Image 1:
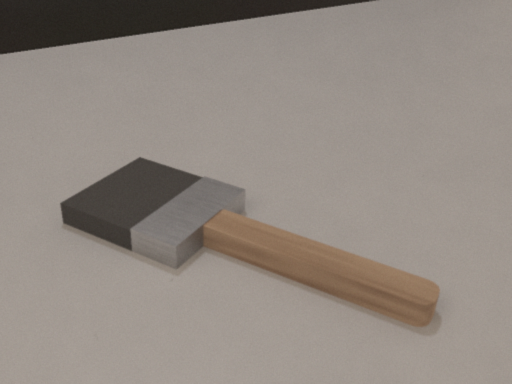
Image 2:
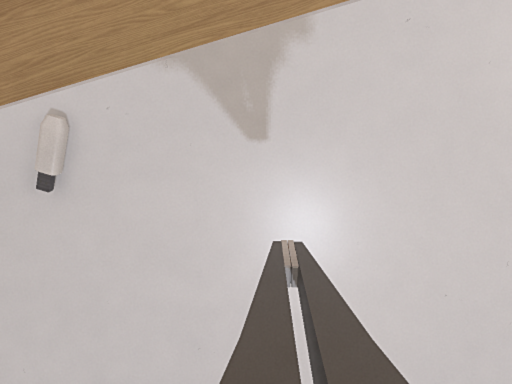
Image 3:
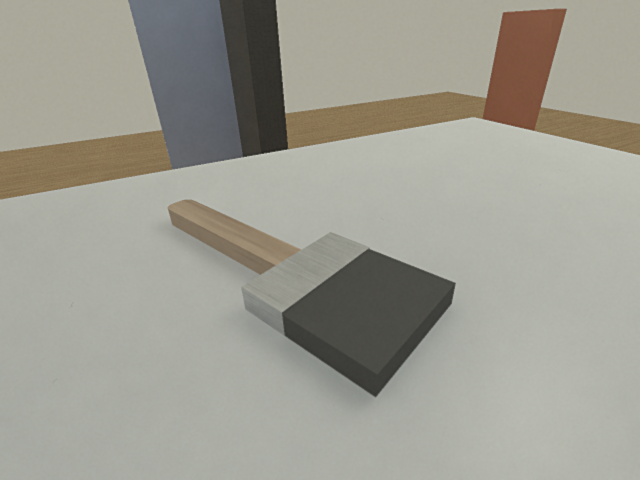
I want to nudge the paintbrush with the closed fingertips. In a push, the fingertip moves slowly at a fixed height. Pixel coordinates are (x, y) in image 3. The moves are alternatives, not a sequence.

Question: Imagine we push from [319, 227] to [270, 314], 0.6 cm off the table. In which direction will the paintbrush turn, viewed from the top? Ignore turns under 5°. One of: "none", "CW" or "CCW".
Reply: CCW

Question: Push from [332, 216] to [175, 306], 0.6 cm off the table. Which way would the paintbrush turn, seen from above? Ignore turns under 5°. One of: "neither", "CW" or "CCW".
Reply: CCW

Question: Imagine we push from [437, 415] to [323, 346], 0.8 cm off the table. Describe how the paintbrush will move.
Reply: It slides, and turns clockwise by about 10° (seen from above).
